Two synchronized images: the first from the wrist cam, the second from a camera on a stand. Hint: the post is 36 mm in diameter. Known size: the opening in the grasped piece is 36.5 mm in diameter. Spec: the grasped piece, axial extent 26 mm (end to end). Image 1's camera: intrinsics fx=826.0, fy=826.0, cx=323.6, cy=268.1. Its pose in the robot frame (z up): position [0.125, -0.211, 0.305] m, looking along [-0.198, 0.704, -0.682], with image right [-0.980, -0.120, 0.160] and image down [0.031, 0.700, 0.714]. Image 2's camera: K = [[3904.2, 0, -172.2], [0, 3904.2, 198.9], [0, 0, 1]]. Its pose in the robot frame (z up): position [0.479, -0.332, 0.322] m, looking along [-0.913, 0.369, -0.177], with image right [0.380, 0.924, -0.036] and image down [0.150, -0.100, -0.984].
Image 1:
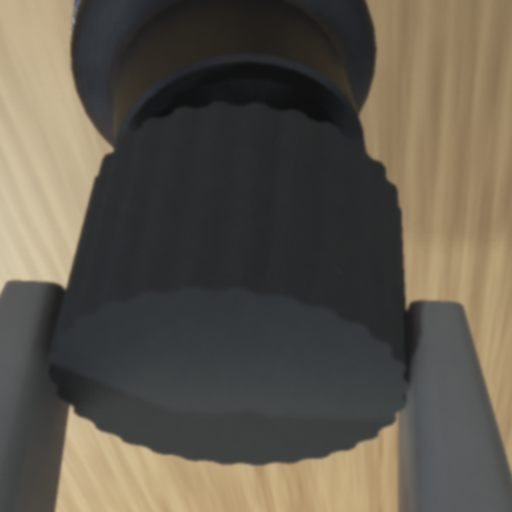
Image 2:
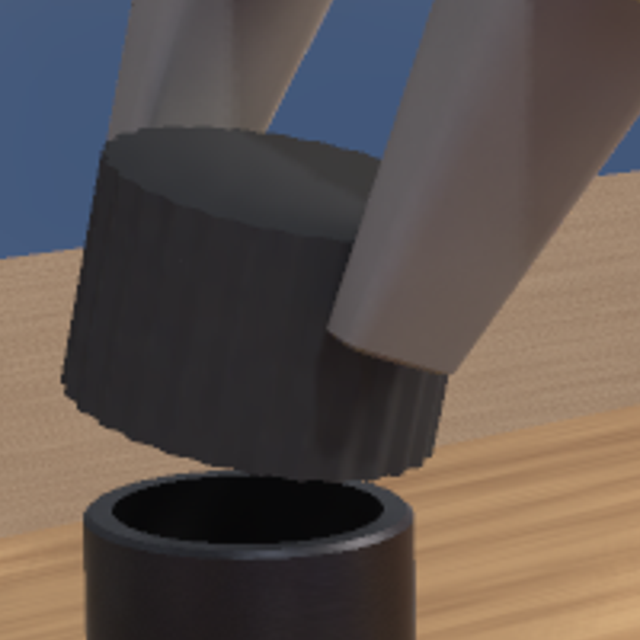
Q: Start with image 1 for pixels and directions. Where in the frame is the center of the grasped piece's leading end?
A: (248, 218)
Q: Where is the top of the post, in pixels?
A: (242, 167)
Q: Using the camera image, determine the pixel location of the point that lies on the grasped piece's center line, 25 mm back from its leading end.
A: (231, 382)
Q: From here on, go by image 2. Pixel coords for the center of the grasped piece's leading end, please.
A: (246, 411)
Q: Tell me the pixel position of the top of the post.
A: (247, 508)
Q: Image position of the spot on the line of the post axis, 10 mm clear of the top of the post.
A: (246, 419)
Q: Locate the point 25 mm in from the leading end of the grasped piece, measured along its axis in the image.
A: (288, 192)
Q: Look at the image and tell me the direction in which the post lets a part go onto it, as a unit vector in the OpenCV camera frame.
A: [0.04, 0.98, 0.18]
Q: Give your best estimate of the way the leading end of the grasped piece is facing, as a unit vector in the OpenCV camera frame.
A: [-0.15, 0.95, 0.27]
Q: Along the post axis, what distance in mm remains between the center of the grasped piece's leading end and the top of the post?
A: 10.8 mm
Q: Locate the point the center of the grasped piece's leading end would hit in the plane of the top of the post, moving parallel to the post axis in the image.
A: (248, 508)
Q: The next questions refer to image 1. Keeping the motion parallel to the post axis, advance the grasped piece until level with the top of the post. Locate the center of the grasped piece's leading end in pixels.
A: (241, 167)
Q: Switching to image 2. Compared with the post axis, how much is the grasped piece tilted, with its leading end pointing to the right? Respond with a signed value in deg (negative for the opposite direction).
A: -11.3
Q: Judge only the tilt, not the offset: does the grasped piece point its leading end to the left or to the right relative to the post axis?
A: left
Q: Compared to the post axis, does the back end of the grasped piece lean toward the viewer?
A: yes
